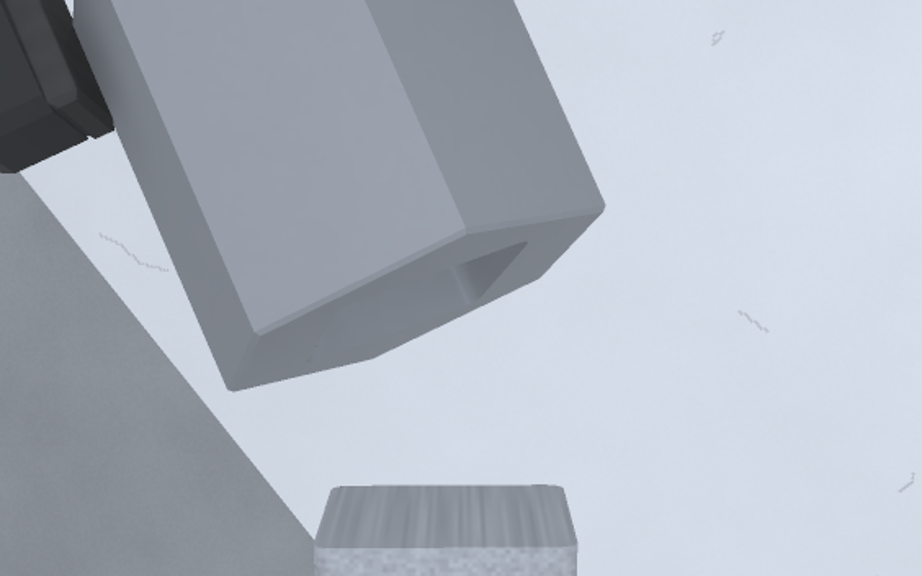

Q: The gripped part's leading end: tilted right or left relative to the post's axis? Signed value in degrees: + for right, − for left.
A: 23
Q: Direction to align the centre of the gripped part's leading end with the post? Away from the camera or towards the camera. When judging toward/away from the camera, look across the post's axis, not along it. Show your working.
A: Leading end at (413, 304), post at (446, 514)
Gap along the axis ≈ 7.9 mm
Pushed straight on, it lands at (415, 426)
Its miss has a component of 86.8 px away from the camera
Scale that way ≈ 3.82 px/mm
Offset = 86.8 / 3.82 = 22.7 mm
Answer: Towards
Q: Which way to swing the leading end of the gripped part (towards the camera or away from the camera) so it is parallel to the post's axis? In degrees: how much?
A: Away, 19 degrees
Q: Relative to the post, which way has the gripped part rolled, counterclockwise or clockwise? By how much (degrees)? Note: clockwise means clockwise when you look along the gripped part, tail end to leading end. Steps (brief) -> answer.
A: Across its leading end, its midline runs from (241, 367) to (573, 245)
Matched to the post, that would run from (244, 379) to (583, 228)
So it's rolled about 20° counterclockwise
Answer: Counterclockwise, 20 degrees
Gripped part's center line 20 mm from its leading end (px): (290, 23)
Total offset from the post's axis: 22.8 mm
